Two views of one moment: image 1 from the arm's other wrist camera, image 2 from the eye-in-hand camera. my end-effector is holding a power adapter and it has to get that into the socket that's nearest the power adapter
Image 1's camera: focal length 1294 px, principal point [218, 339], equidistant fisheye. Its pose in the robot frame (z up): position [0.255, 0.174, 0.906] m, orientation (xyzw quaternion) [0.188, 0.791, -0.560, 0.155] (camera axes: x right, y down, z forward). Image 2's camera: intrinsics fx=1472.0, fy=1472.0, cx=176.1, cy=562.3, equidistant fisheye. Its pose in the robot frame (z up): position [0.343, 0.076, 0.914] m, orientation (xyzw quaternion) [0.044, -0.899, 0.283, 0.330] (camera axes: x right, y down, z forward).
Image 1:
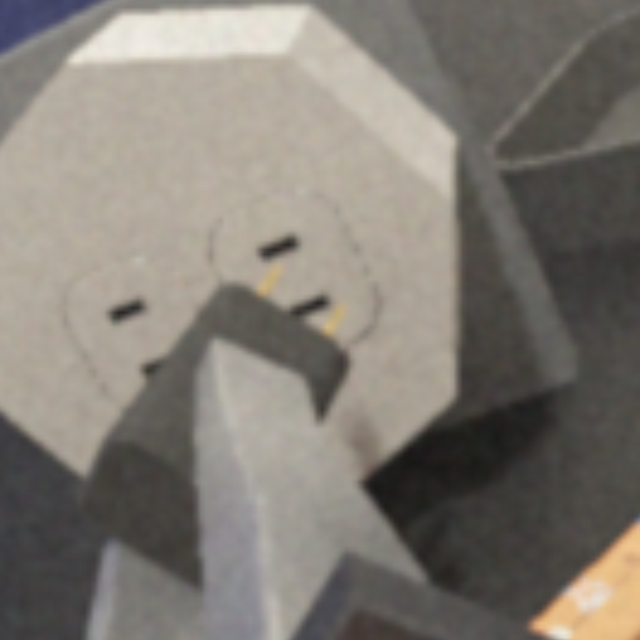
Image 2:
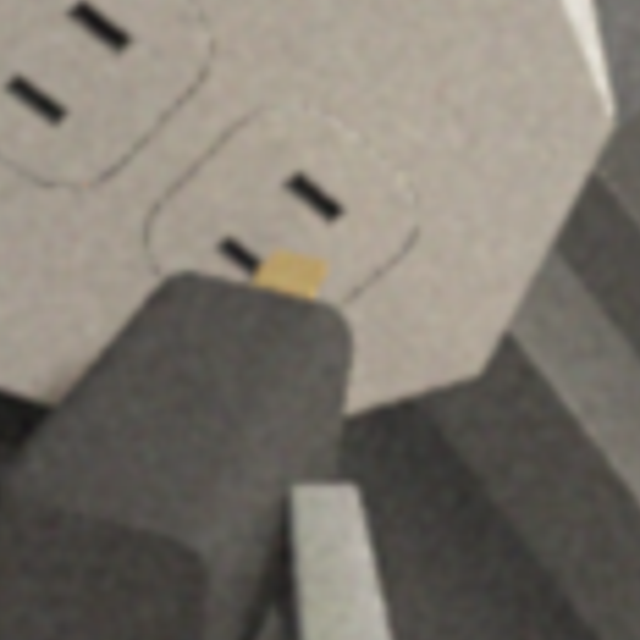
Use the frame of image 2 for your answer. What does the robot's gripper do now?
Tilt the power adapter's back end 11 deg right and 7 deg away from the camera, pivoting on its tip. Roll it 37 deg clockwise, as seen from its back end. Move the power adapter 3.7 mm left and 1.7 mm towards the camera. Then guide it straight in.

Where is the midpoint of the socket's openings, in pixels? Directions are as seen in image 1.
[294, 278]

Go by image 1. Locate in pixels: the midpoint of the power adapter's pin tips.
[304, 298]

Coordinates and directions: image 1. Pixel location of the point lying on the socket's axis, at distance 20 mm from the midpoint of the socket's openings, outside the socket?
[279, 325]

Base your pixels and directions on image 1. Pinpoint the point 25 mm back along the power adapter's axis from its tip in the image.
[253, 377]

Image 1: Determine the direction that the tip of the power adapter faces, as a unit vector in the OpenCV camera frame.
[0.37, -0.52, 0.77]

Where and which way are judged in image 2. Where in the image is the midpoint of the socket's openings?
[279, 229]

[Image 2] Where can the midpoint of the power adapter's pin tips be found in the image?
[296, 309]

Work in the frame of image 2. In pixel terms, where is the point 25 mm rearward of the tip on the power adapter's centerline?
[228, 415]

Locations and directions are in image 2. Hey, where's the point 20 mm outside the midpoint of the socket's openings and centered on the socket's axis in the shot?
[259, 324]

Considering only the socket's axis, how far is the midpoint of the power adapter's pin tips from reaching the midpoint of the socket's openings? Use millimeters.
13.3 mm

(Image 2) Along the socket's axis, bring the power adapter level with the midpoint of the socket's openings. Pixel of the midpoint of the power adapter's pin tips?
[307, 247]

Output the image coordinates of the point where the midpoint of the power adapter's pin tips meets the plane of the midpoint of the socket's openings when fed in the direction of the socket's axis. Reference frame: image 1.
[313, 267]
